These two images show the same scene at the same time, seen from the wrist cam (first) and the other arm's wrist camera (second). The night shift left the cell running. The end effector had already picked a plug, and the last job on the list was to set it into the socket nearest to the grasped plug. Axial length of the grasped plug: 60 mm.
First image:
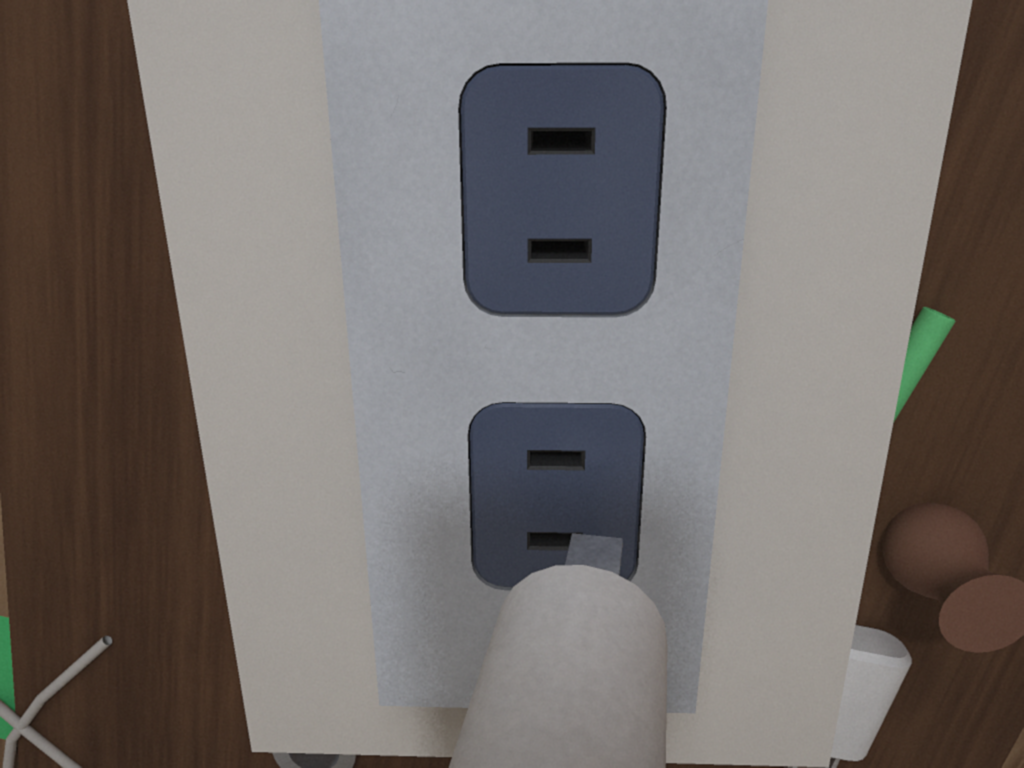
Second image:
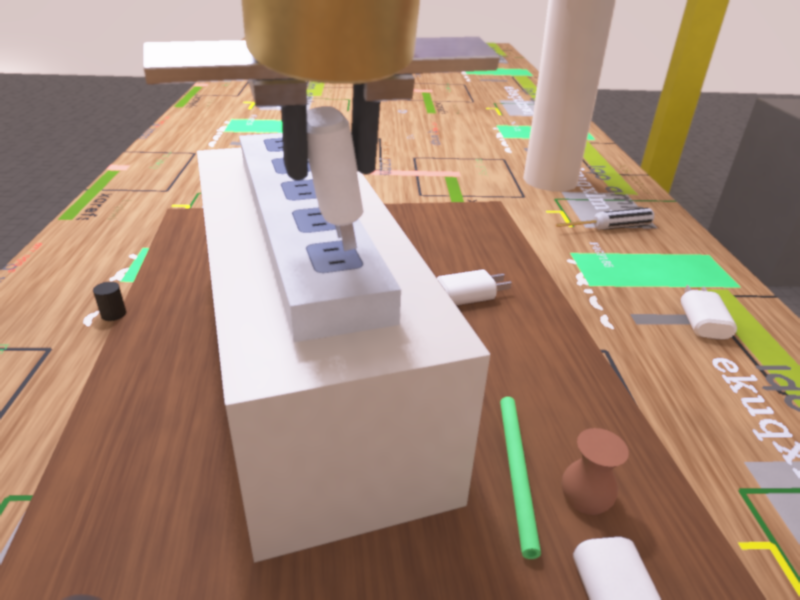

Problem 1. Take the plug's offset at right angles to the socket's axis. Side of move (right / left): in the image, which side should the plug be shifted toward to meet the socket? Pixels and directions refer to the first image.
Left
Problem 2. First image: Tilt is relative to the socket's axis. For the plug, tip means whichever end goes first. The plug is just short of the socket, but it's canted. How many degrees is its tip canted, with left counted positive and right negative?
-9°
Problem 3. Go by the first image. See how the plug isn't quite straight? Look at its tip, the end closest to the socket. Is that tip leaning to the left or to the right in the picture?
Right
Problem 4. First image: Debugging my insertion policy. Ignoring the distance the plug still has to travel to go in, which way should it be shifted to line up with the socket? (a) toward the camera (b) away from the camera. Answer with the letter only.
a
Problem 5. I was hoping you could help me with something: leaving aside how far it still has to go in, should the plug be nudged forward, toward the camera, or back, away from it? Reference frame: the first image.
forward
